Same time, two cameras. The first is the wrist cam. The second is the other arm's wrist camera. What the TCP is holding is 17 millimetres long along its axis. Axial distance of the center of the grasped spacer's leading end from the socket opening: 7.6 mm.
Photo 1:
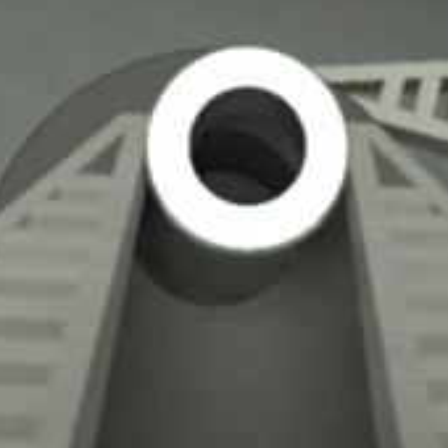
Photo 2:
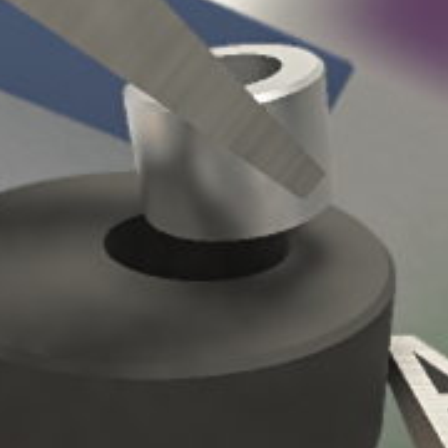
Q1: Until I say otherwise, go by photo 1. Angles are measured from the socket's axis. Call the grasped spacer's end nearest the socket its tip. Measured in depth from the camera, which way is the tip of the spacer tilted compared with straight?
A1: Away from the camera
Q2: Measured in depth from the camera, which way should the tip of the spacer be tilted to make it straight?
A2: Toward the camera
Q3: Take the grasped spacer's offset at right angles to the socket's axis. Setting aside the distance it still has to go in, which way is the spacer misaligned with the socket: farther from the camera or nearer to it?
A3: Farther
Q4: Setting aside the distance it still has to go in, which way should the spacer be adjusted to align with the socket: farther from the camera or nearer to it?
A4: Nearer
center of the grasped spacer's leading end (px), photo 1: (245, 167)
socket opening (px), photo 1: (216, 212)
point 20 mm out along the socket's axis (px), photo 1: (213, 168)
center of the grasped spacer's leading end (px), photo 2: (238, 196)
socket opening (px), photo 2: (196, 241)
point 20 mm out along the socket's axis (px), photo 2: (198, 102)
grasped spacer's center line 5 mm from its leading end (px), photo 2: (233, 162)
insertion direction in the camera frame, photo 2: [0.00, 0.95, 0.32]
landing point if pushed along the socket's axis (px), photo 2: (236, 248)
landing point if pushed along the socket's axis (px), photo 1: (244, 183)
